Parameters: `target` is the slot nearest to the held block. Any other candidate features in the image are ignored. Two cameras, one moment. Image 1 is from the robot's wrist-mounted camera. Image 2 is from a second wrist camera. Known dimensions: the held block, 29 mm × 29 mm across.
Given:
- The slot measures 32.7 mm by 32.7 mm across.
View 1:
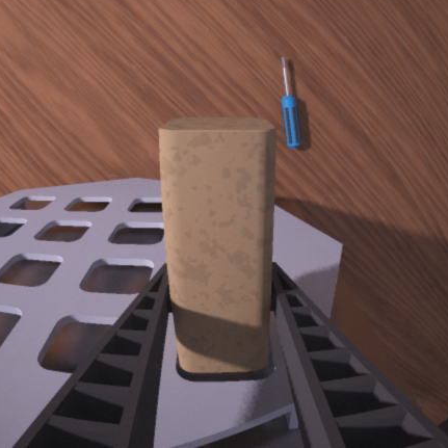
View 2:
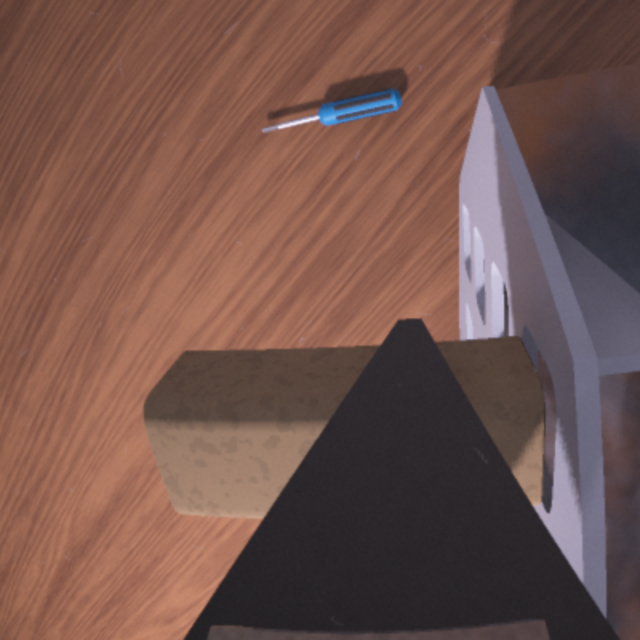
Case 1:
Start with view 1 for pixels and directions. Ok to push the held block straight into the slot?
Yes. It's lined up and straight, so guide it straight in.
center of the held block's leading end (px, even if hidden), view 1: [223, 343]
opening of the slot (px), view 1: [224, 347]
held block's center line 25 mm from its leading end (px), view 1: [220, 284]
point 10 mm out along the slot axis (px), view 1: [223, 326]
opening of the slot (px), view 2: [535, 417]
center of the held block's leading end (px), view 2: [529, 418]
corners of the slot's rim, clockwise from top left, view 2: [521, 315], [557, 386], [550, 528], [520, 438]
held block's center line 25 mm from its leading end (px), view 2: [408, 428]
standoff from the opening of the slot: 0.1 cm
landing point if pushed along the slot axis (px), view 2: [534, 417]
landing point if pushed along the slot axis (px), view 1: [223, 346]

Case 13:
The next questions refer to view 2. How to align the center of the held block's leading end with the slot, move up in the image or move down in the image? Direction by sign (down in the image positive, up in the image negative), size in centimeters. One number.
0.0
